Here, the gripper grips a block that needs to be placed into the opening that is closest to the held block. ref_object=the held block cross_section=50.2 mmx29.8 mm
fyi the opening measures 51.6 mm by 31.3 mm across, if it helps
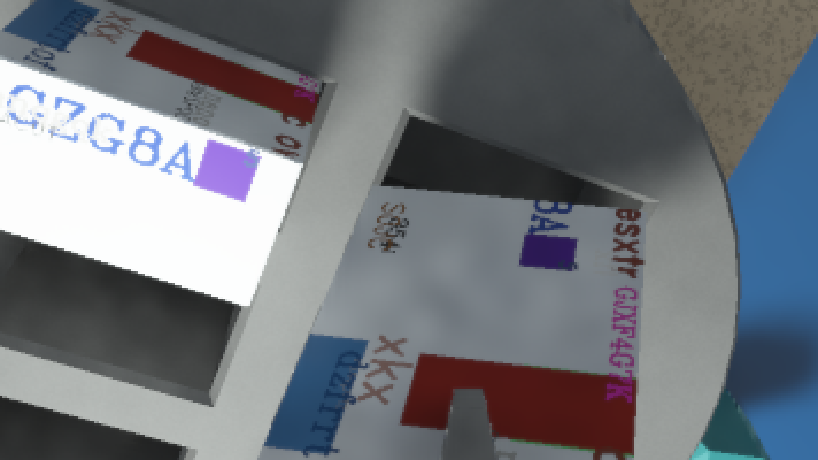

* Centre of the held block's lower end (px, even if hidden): (506, 259)

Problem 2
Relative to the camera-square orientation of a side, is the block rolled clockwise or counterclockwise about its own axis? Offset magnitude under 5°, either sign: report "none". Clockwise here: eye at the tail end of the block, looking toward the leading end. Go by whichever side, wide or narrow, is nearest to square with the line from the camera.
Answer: Counterclockwise

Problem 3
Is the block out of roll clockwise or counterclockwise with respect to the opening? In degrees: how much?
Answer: Counterclockwise, 23°

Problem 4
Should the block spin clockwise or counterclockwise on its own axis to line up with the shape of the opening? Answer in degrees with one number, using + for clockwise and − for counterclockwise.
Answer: 23
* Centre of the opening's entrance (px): (500, 228)
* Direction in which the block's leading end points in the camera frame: [0.17, -0.62, 0.77]

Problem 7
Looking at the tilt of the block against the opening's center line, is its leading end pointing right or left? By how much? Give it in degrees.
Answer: Right, 14°

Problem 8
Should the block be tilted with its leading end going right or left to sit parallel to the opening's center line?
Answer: Left
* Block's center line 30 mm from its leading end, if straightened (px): (520, 353)

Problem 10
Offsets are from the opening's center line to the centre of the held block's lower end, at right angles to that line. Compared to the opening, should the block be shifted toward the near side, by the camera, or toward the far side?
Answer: Toward the far side, 1 mm.

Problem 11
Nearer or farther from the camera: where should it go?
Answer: farther

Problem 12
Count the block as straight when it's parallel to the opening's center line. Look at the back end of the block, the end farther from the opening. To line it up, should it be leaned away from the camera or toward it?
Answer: Toward it

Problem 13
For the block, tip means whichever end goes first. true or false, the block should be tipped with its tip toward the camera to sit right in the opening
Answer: false
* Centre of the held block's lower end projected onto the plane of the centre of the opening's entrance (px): (500, 221)

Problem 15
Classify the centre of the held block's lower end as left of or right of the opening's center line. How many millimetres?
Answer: 0 mm
